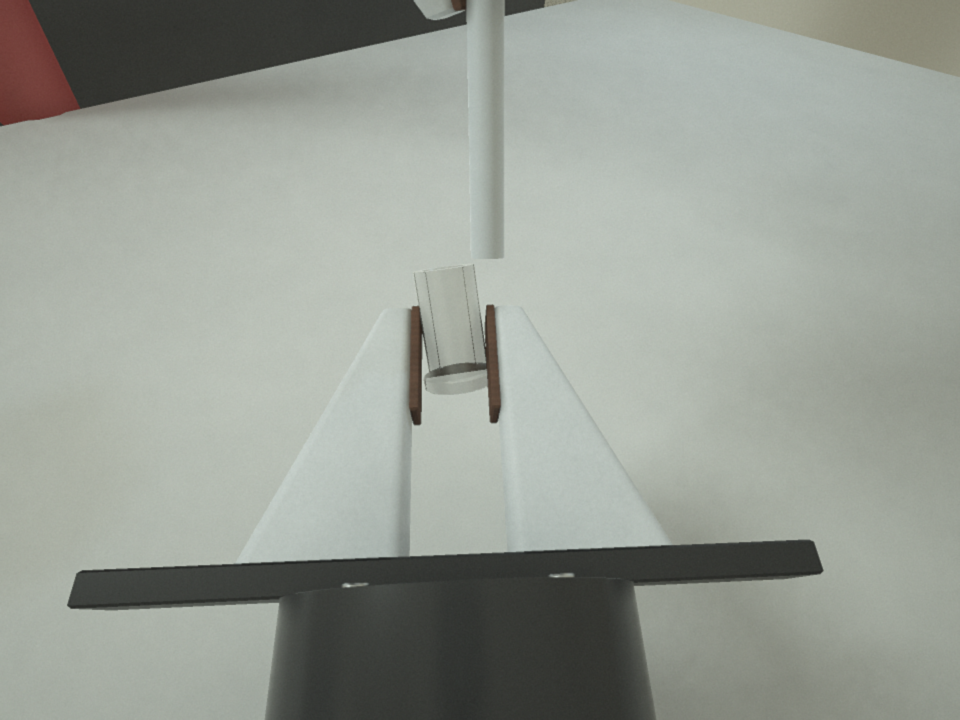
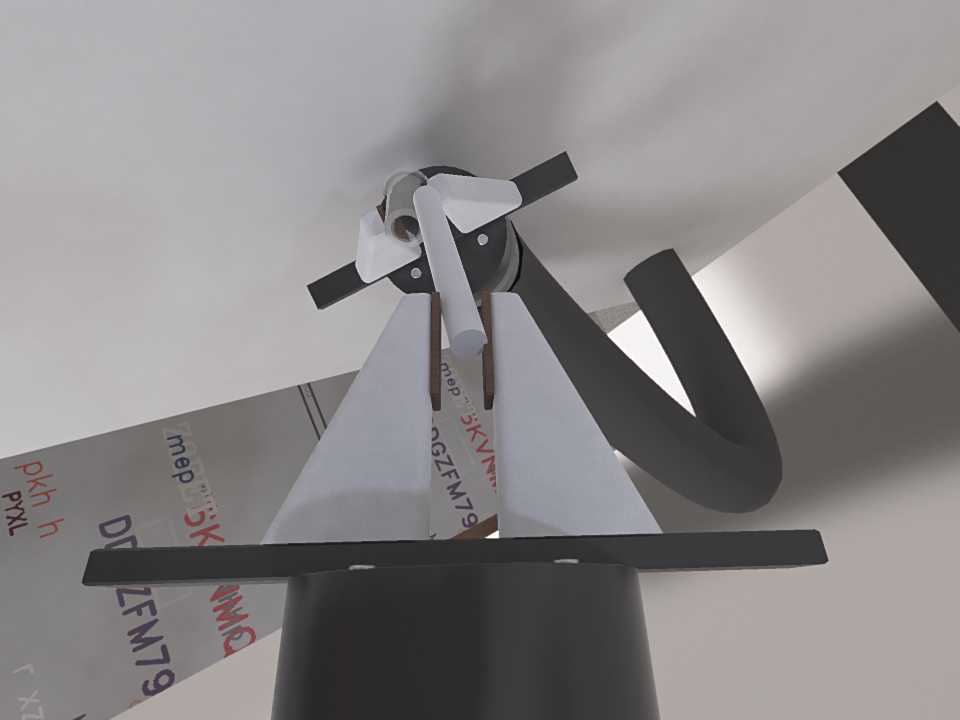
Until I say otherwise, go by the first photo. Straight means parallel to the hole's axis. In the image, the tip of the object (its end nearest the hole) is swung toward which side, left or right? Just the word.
left
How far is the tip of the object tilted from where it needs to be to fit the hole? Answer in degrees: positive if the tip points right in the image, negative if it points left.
-7°
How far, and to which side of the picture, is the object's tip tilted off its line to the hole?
7° to the left
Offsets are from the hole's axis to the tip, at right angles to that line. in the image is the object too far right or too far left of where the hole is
too far right
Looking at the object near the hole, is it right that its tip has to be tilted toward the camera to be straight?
Yes
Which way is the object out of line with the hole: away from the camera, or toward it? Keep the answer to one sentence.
It is out of line away from the camera.
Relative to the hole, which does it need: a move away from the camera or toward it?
toward
